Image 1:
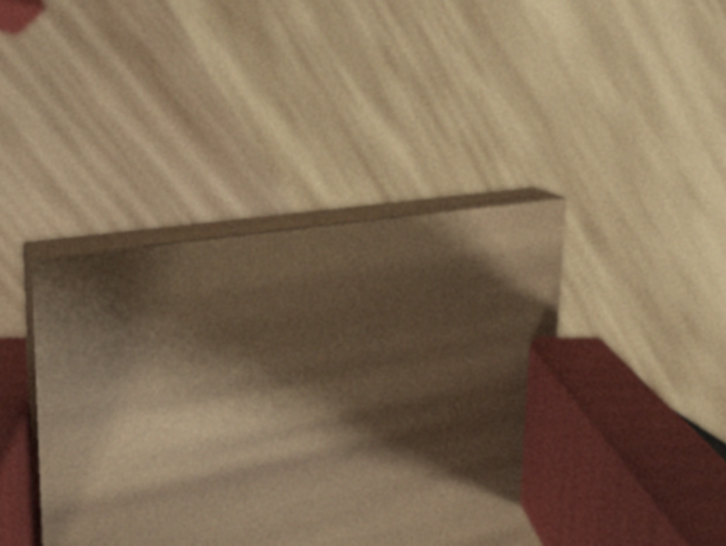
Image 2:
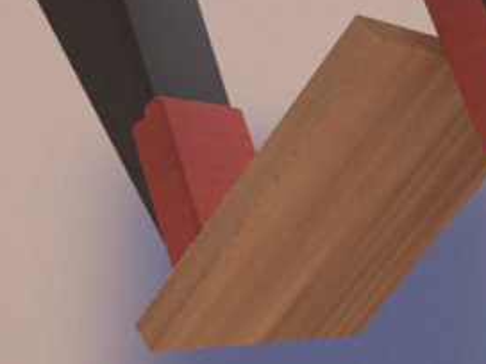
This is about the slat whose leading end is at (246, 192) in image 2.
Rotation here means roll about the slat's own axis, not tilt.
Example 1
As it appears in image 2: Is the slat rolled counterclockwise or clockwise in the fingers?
Counterclockwise
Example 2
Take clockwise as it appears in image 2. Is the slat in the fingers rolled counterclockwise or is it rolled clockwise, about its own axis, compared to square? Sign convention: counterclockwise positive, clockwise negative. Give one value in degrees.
21
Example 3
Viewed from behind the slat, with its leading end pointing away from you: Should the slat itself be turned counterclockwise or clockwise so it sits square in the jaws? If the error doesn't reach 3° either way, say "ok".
Counterclockwise
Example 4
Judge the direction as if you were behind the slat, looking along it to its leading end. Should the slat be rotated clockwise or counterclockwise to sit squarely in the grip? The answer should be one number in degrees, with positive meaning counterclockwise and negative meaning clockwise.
21
